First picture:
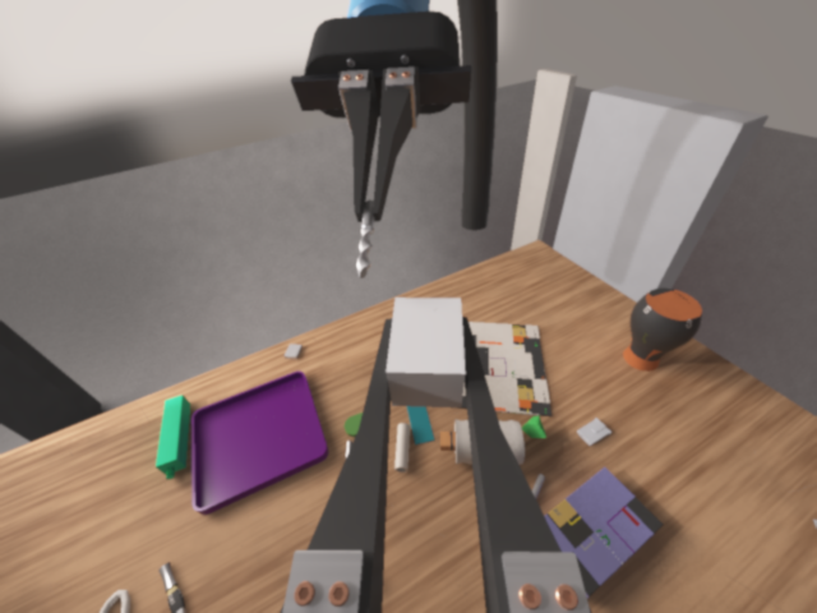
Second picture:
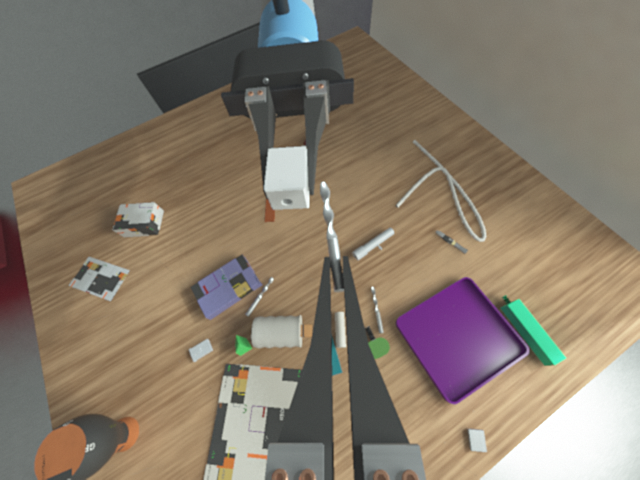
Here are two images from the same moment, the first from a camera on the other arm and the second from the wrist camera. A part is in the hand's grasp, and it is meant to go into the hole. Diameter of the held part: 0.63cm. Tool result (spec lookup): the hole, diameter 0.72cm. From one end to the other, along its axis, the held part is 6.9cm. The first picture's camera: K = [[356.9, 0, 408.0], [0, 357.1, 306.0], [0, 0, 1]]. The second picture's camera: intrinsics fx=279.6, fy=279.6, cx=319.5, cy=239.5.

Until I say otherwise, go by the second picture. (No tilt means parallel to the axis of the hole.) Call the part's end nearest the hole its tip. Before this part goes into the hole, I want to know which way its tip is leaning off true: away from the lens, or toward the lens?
Toward the lens
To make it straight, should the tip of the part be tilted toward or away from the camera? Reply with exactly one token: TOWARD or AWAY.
AWAY
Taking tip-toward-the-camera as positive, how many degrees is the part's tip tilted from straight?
5 degrees
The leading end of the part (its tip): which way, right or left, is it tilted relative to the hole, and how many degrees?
Left, 7°
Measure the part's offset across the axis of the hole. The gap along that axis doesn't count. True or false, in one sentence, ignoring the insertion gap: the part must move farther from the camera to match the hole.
True, it must move farther from the camera.
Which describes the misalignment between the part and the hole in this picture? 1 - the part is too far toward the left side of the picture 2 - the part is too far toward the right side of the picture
2
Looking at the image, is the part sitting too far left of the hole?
No
